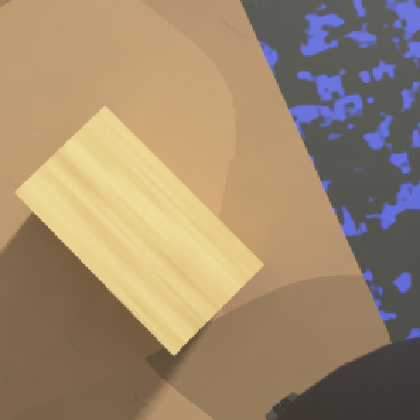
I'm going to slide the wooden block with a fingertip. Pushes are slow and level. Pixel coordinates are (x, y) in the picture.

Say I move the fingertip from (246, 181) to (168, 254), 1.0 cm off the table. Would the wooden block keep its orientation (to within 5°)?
No.
